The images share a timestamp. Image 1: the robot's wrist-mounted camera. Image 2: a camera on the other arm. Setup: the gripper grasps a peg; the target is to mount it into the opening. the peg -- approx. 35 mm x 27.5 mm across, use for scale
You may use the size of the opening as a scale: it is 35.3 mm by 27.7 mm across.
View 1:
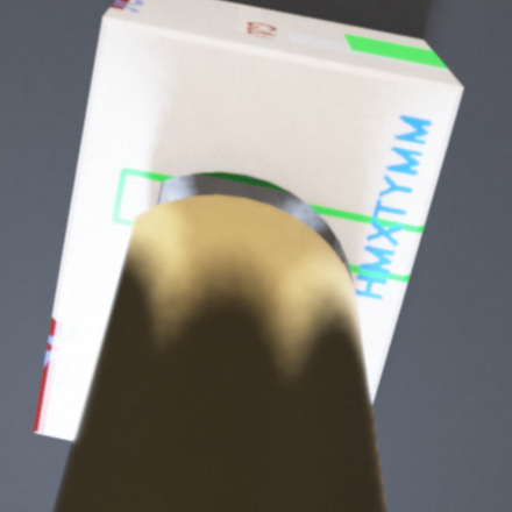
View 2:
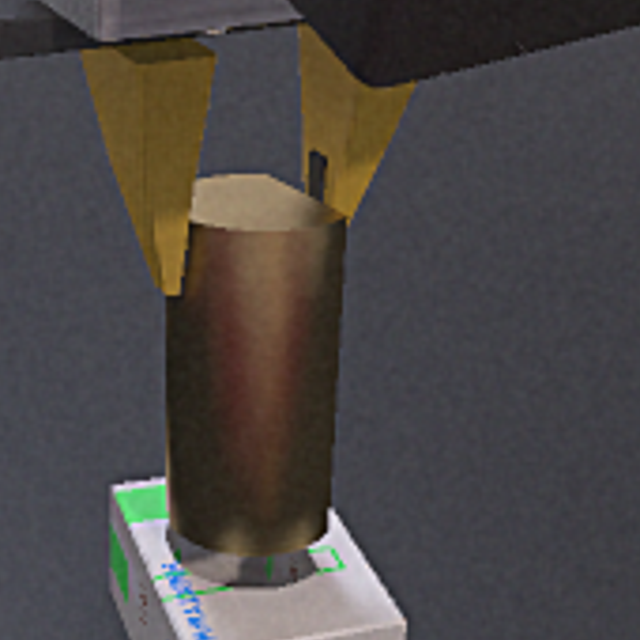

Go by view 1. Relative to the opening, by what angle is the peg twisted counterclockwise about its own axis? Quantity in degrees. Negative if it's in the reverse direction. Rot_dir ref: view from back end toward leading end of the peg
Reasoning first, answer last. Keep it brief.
Across its leading end, its midline runs from (108, 316) to (328, 326)
Matched to the opening, that would run from (109, 299) to (325, 344)
So it's rolled about 11° counterclockwise
Final answer: 11
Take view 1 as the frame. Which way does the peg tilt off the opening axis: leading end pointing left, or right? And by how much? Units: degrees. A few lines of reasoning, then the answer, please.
Leading end at (216, 321)
30 mm back along its center line: (200, 485)
If it were straight, that would be at (208, 460)
The difference has a component of 6.5 px left
At about 10.24 px/mm, that's 6.5 / 10.24 = 0.6 mm
Its back end leans asin(0.6 / 30) = 1° that way, so its leading end points right
Final answer: right, 1 degree
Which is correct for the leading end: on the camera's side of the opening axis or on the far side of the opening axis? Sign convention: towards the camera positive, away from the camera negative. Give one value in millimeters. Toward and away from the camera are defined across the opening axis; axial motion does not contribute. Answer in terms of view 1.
0.0
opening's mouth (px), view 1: (217, 299)
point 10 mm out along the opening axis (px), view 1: (215, 335)
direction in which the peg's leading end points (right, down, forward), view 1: [0.12, -0.40, 0.91]
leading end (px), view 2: (251, 511)
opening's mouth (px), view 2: (249, 536)
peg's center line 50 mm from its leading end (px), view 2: (257, 282)
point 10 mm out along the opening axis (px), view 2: (252, 497)
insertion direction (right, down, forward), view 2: [-0.05, 0.84, 0.54]
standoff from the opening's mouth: 6.3 mm
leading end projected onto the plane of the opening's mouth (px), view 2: (249, 536)
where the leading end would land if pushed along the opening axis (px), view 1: (217, 299)
